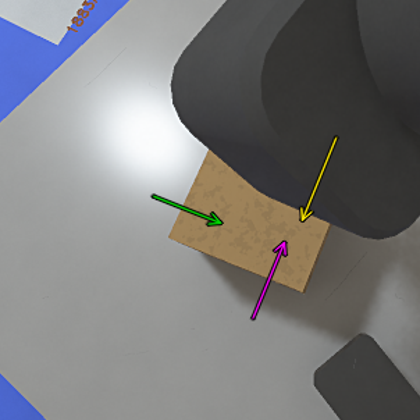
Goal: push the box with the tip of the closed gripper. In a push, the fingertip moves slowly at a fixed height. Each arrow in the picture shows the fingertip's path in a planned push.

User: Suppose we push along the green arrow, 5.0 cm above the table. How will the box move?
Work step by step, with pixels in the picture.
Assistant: The push goes from (153, 196) to (220, 223).
In the picture, it goes mostly right.
The center of mass is at (264, 219). Projected to the push's height, it's at (260, 212).
The push's line passes below the center of mass.
Pushing right, below the center of mass, turns it counterclockwise.
Answer: It slides, and turns counterclockwise by about 15° (seen from above).
